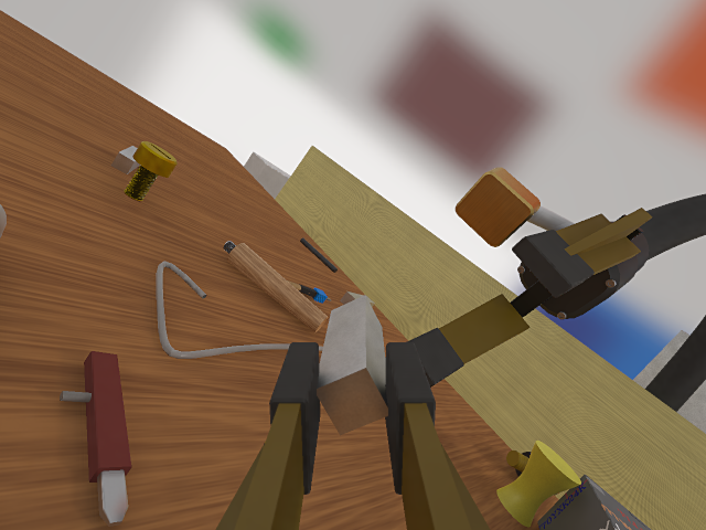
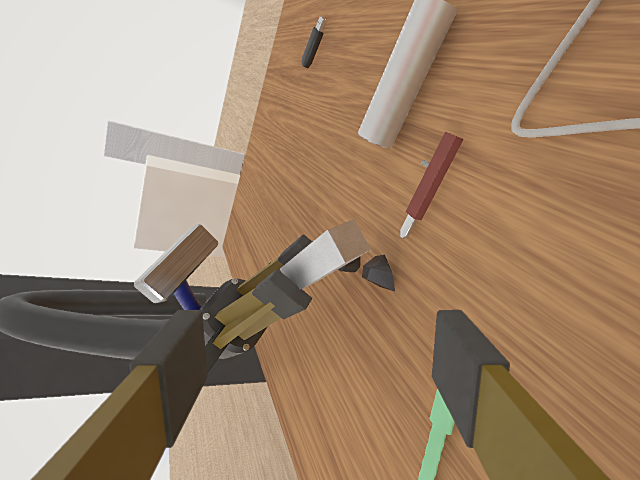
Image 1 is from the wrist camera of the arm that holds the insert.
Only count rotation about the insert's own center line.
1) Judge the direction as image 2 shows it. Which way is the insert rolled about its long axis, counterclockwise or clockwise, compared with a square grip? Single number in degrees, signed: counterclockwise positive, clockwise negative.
-26

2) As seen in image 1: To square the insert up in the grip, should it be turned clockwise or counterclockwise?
Clockwise

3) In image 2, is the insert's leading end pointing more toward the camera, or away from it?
Toward
